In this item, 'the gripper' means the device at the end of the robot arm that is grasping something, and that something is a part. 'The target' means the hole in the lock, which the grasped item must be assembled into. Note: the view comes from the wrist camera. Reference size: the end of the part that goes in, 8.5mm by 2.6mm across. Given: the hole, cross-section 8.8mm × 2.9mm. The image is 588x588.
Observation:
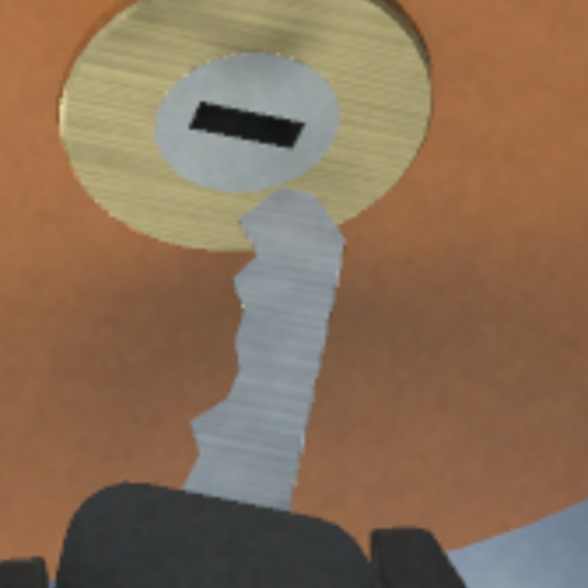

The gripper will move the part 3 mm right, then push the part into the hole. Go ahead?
Not yet. That move goes the wrong way. Swing the part's rear end 19° right and 27° closer to the camera, pivoting on its leading end. Twist it 22° clockwise, as seen from its rear end. Shift the part 3 mm left. Then guide it straight in.
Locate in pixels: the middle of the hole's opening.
(247, 125)
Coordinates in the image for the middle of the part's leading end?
(297, 195)
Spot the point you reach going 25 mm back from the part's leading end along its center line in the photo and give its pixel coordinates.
(229, 517)
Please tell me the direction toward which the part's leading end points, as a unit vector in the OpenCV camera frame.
[0.21, -0.98, 0.05]
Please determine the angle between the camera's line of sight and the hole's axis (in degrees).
44°
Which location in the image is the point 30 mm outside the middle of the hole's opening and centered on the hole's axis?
(282, 433)
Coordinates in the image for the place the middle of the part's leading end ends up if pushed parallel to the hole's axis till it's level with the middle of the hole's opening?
(287, 118)
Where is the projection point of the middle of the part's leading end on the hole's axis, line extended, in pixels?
(255, 202)
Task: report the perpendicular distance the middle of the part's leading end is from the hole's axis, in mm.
3 mm
